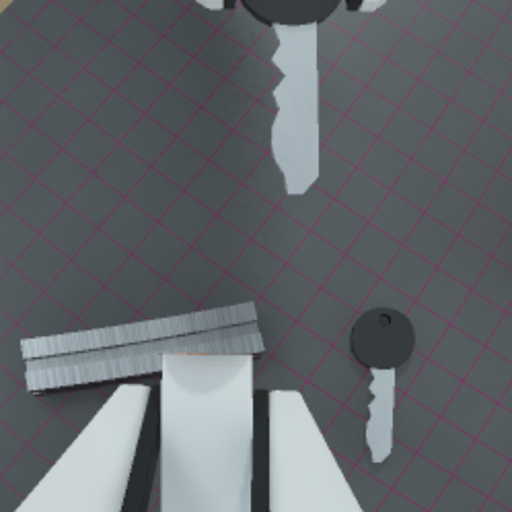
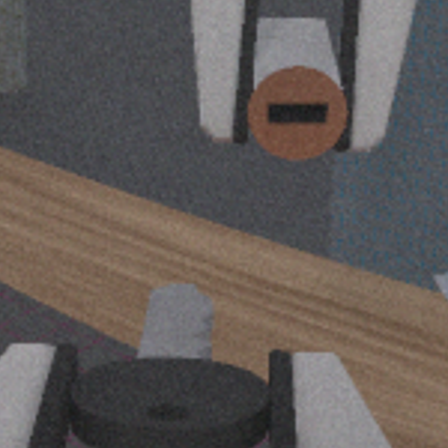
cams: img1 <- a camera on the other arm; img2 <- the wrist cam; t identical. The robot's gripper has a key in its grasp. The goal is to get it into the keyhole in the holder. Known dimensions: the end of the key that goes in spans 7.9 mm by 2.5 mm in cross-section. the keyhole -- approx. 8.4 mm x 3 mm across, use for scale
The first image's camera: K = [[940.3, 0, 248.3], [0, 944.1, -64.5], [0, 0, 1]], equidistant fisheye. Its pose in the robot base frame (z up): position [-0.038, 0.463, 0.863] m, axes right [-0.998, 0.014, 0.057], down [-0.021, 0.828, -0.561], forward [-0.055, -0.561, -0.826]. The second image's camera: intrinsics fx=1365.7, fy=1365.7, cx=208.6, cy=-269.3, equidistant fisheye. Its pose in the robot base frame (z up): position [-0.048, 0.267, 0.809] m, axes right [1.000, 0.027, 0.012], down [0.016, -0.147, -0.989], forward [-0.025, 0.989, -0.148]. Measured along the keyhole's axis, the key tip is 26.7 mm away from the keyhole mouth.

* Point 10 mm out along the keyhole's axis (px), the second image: (300, 136)
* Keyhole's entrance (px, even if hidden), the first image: (206, 355)
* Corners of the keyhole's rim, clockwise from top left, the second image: (267, 102), (328, 103), (327, 123), (267, 123)
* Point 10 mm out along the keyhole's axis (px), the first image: (206, 286)
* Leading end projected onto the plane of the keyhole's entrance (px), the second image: (192, 214)
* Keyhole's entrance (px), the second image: (297, 113)
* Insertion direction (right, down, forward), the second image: [0.03, -0.03, 1.00]
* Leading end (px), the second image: (184, 292)
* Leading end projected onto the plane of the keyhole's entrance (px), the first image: (297, 358)

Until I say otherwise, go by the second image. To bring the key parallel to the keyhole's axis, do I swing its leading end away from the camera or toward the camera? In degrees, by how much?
Toward, 8°

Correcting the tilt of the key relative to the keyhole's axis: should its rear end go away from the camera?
Yes
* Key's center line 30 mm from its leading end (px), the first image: (292, 17)

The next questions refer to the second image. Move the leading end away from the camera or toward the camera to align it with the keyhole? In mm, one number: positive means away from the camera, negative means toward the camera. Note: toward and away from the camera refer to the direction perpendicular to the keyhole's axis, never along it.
-15.2

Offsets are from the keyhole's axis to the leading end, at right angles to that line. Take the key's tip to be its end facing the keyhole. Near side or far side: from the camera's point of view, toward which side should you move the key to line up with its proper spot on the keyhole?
Near side
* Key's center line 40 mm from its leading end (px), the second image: (169, 415)
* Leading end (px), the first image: (294, 195)

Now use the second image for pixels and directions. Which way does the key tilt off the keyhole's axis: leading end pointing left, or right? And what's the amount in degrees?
0°

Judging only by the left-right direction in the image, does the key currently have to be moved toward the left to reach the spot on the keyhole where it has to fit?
No

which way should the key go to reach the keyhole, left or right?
right

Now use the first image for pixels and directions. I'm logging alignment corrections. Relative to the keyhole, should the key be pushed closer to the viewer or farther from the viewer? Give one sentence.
It should be pushed closer to the viewer.
